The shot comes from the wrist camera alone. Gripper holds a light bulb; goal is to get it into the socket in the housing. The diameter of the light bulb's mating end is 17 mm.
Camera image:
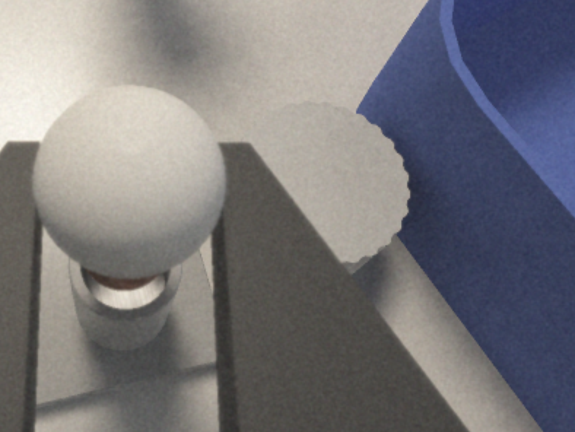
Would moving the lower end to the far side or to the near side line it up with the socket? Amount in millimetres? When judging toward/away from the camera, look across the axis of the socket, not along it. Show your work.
Lower end at [123, 250], socket at [125, 263]
Gap along the axis ≈ 8.9 mm
Pushed straight in, it lands at [122, 262]
Its miss has a component of 0.3 px to the far side
Scale that way ≈ 4.78 px/mm
Offset = 0.3 / 4.78 = 0.1 mm
Final answer: near side, 0.1 mm

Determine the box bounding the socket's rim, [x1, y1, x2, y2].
[80, 220, 170, 308]

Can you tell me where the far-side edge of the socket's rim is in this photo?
[129, 220]

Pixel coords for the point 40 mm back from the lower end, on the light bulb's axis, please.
[129, 168]

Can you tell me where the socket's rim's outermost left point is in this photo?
[80, 259]

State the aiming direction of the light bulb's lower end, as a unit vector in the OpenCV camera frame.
[0.00, 0.41, 0.91]

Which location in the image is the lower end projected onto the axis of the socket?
[126, 250]

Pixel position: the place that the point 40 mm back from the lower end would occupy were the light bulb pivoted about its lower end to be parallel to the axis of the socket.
[129, 168]

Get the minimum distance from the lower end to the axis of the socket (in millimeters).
0.6 mm
